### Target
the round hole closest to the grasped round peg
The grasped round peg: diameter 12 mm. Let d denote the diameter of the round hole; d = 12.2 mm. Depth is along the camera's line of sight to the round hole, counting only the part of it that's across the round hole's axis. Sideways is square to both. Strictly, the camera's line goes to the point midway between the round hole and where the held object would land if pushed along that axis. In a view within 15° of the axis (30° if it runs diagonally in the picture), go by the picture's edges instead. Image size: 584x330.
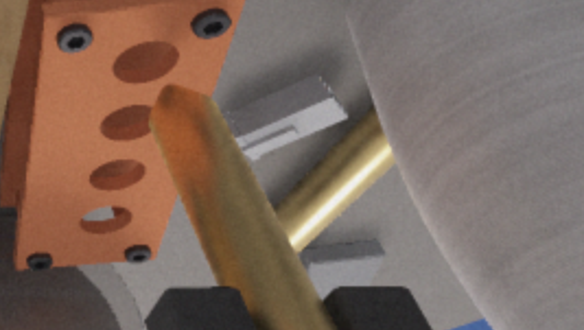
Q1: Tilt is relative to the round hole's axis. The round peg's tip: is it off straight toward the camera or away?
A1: Away, by 8.8°.
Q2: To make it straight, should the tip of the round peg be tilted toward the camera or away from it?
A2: The tip should be tilted 8.8° toward the camera.
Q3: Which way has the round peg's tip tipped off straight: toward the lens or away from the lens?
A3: Away from the lens, by 8.8°.
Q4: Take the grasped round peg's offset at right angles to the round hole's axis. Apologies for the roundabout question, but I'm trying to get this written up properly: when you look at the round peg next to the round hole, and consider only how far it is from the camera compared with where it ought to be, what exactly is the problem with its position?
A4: It's too far from the camera
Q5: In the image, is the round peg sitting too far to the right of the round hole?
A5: Yes
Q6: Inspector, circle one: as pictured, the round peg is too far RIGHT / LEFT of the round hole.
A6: Right
